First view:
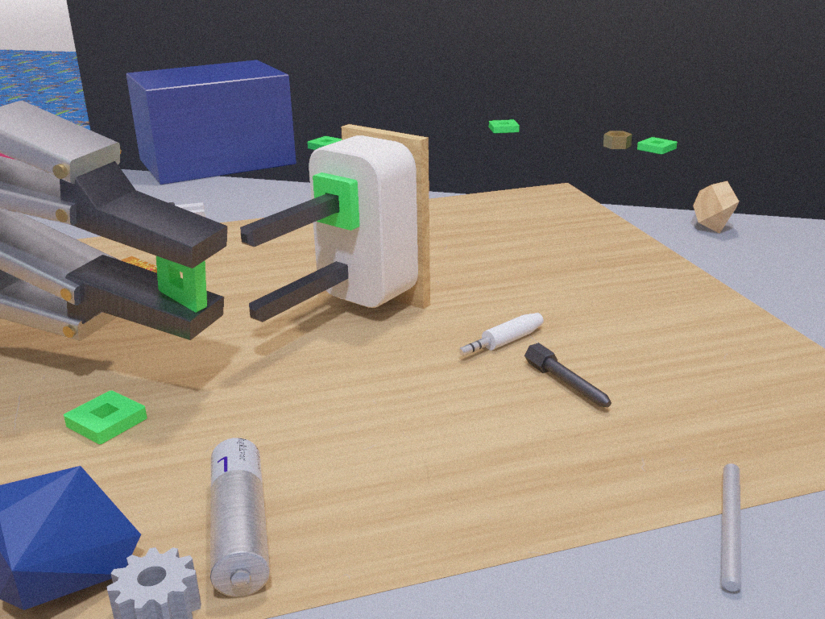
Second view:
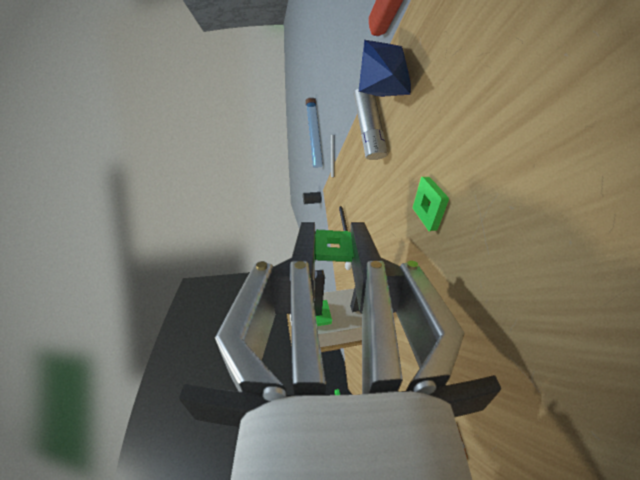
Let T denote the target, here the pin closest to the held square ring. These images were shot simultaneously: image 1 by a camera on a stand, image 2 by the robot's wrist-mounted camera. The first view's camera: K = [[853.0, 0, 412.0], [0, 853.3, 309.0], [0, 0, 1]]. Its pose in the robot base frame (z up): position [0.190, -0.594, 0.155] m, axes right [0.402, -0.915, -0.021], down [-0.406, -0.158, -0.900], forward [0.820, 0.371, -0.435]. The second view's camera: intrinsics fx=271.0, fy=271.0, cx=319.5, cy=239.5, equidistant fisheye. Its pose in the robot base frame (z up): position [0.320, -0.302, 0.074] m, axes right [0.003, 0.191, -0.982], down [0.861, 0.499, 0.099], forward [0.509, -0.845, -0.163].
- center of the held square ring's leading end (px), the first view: (187, 272)
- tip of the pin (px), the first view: (244, 238)
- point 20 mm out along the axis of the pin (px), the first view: (198, 256)
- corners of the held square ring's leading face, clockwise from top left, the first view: (166, 237), (205, 258), (207, 307), (169, 285)
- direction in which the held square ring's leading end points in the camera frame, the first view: [0.59, -0.40, 0.70]
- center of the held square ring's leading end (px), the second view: (332, 248)
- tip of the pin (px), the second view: (319, 272)
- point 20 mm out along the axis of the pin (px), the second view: (320, 248)
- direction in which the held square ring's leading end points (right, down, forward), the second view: [-0.09, 0.73, 0.68]
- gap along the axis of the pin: 22.8 mm
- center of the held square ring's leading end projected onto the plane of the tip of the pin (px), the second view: (329, 275)
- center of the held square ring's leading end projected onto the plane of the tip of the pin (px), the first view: (238, 251)
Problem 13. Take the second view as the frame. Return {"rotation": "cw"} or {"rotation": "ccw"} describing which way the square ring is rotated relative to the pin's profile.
{"rotation": "cw"}
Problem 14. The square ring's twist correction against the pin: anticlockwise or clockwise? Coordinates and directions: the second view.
The twist correction is anticlockwise.
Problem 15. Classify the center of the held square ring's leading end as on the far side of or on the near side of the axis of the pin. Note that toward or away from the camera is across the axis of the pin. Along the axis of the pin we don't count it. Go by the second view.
near side
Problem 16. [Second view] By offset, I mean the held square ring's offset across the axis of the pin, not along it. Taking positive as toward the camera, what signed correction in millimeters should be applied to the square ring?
-2.2 mm
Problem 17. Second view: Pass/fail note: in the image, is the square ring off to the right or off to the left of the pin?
Off to the right
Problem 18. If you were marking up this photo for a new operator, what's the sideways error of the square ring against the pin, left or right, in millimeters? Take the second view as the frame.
Right, 6.3 mm
